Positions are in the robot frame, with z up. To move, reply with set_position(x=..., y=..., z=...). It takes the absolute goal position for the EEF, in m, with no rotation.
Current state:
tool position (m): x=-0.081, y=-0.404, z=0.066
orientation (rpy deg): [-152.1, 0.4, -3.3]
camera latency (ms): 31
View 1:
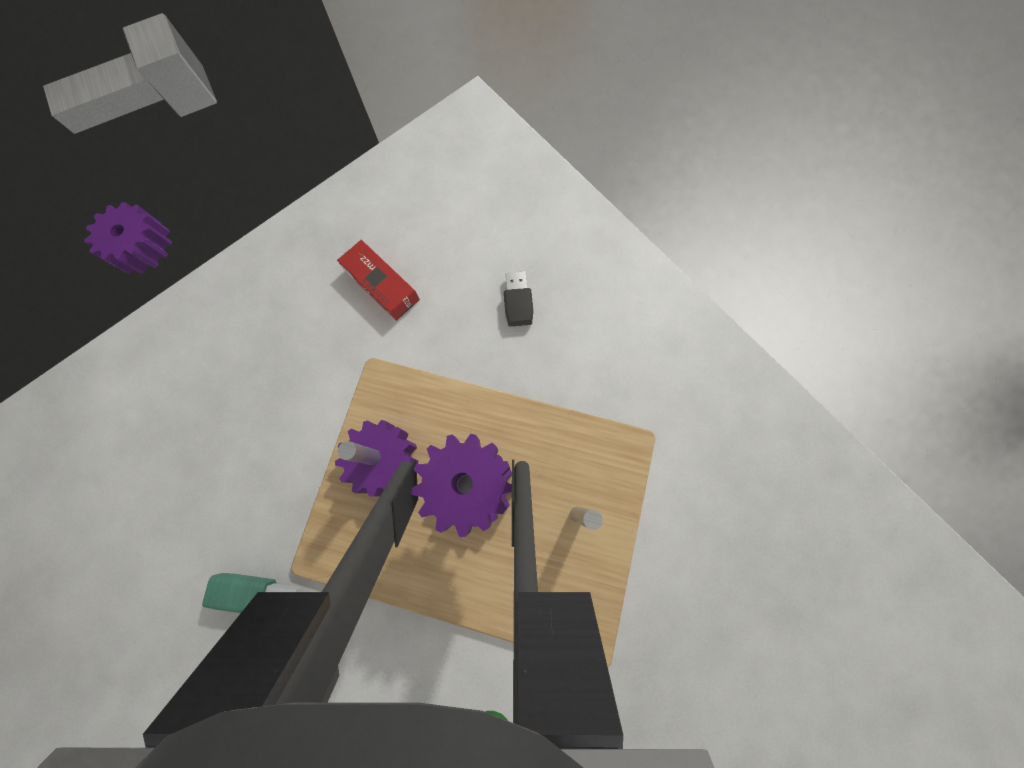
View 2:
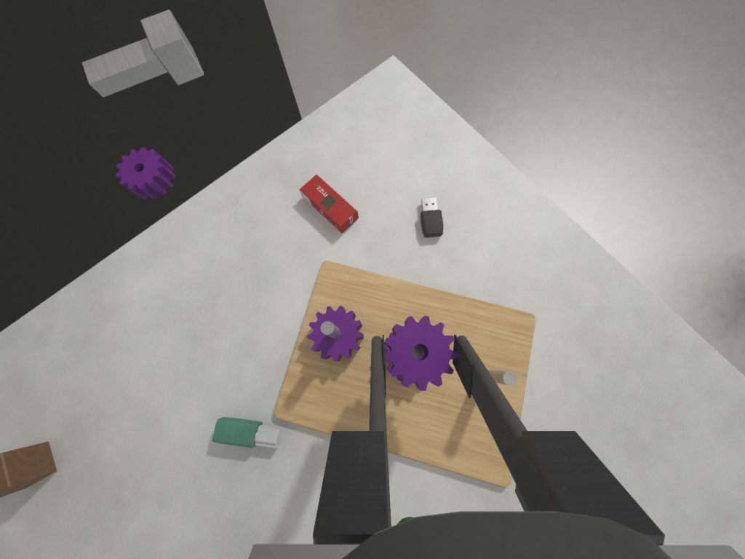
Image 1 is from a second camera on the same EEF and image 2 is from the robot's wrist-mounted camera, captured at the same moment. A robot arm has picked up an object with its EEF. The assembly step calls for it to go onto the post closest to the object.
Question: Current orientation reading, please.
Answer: [-152.1, 0.4, -3.3]
